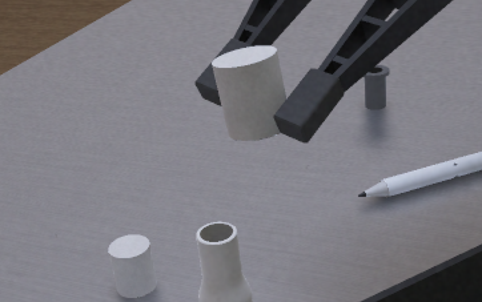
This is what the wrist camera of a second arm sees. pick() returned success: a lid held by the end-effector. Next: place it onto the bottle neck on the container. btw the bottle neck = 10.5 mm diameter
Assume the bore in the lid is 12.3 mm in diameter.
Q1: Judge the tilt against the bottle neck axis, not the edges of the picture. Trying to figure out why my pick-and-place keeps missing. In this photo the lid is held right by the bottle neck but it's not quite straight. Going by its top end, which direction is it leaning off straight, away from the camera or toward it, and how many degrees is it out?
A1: Away from the camera, 5°

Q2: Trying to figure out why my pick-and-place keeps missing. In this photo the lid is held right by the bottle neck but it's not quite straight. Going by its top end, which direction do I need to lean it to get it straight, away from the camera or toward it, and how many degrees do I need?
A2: Toward the camera, 5°

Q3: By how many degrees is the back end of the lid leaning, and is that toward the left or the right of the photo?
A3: 6°, toward the left.

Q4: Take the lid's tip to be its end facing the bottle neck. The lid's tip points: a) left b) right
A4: b

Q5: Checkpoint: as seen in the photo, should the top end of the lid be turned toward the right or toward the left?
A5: right

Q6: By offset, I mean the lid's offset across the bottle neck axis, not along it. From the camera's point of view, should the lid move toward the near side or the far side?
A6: Toward the near side.

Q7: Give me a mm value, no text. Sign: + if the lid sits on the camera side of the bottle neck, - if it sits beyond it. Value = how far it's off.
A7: -14.4

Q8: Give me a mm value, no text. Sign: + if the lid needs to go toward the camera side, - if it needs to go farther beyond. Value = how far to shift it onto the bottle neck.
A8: 14.4

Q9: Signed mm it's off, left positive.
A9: -14.1 mm

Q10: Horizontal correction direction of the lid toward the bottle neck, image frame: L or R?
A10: L
